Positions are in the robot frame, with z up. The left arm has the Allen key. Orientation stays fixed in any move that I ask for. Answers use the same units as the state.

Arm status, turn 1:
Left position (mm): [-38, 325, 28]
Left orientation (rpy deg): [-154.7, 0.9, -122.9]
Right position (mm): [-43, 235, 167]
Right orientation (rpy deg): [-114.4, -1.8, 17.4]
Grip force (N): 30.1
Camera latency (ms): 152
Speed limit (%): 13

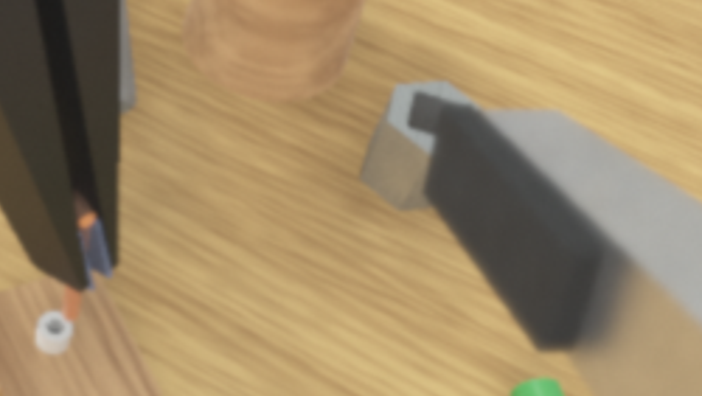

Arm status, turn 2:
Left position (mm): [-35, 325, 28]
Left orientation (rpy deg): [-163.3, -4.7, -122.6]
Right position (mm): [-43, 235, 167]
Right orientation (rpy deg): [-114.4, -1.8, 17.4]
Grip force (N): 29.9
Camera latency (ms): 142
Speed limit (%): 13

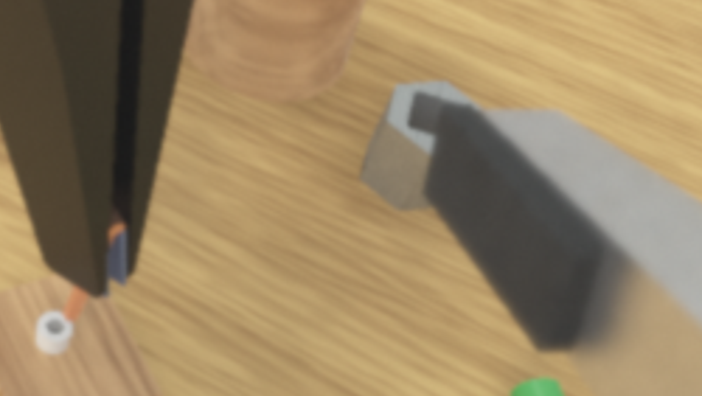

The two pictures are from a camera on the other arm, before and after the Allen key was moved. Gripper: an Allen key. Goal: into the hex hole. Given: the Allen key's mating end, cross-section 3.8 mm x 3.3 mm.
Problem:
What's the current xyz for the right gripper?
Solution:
[-43, 235, 167]

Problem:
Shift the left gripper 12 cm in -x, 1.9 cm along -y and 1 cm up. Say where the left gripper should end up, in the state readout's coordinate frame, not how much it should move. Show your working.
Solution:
Now at [-35, 325, 28]
Move by [-120, -19, 10]
x: -35 - 120 = -155
y: 325 - 19 = 306
z: 28 + 10 = 38
Answer: [-155, 306, 38]
